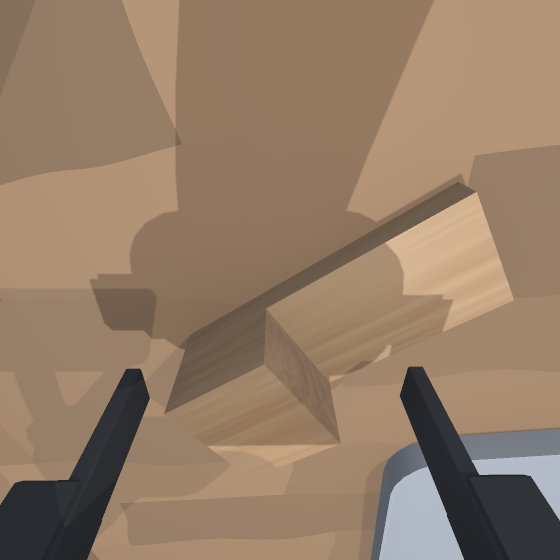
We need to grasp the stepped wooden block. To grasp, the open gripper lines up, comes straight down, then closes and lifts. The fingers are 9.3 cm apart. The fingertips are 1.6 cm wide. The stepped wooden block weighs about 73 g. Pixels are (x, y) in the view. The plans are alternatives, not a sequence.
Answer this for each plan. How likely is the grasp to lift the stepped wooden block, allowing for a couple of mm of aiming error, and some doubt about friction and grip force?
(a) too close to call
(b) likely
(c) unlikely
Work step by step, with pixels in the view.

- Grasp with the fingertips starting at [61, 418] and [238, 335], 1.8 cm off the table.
Way in: a finger hits the stepped wooden block at [256, 390].
Answer: c

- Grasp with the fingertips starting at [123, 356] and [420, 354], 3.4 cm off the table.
Way in: clear.
The fingers overlap it by 0.5 cm from their tips.
They meet a corner or a slope.
That's too steep for friction to hold.
Answer: c

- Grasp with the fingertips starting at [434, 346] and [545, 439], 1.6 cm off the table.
Way in: clear.
Between the pads: nothing. They close 0.5 cm short of it.
Answer: c

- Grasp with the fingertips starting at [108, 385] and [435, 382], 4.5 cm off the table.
Way in: clear.
Between the pads: nothing. They close 0.6 cm short of it.
Answer: c

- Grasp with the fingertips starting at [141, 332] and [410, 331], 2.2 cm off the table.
Way in: clear.
The fingers overlap it by 1.8 cm from their tips.
They only catch its edge, so the first finger pushes it aside.
Answer: c

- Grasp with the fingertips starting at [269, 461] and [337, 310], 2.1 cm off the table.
Way in: clear.
The fingers overlap it by 1.9 cm from their tips.
They meet a corner or a slope.
That's too steep for friction to hold.
Answer: c

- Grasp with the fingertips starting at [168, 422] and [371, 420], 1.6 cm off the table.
Way in: clear.
The fingers overlap it by 2.4 cm from their tips.
They only catch its edge, so the first finger pushes it aside.
Answer: c
